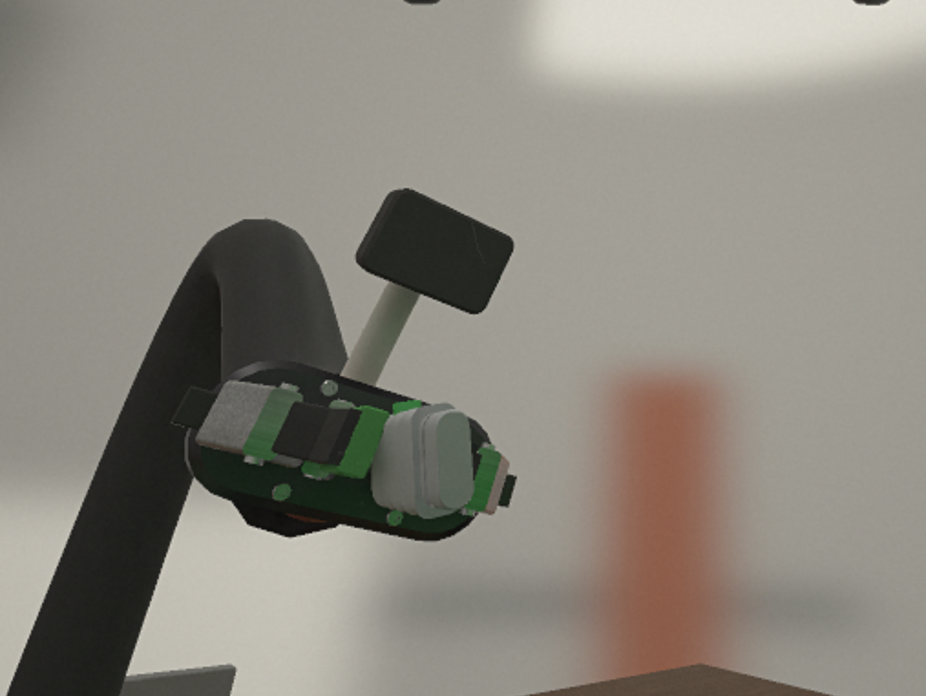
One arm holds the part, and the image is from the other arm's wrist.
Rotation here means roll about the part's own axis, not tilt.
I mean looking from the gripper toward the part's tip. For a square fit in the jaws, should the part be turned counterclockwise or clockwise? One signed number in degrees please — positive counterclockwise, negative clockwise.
+25
